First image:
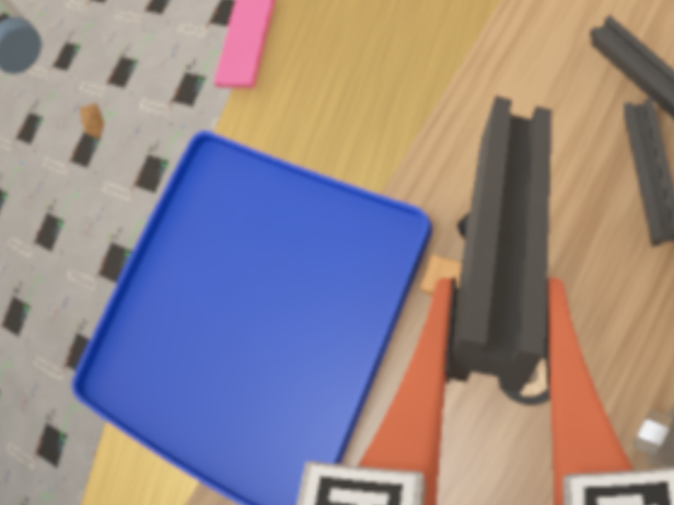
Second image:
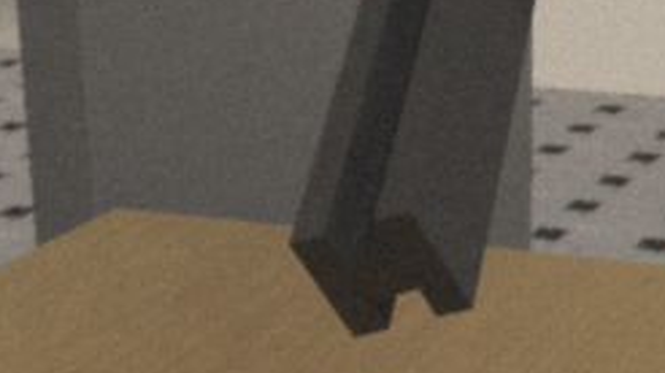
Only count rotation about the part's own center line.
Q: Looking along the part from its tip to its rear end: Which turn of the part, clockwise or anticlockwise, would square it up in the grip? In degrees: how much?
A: 16° clockwise

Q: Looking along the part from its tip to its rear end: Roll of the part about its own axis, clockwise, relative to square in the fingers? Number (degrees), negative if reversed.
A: -16

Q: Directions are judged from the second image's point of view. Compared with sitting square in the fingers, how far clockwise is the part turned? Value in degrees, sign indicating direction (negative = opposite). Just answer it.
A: -16

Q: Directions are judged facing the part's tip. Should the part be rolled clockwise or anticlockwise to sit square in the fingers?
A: clockwise

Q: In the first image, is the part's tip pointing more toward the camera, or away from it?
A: away
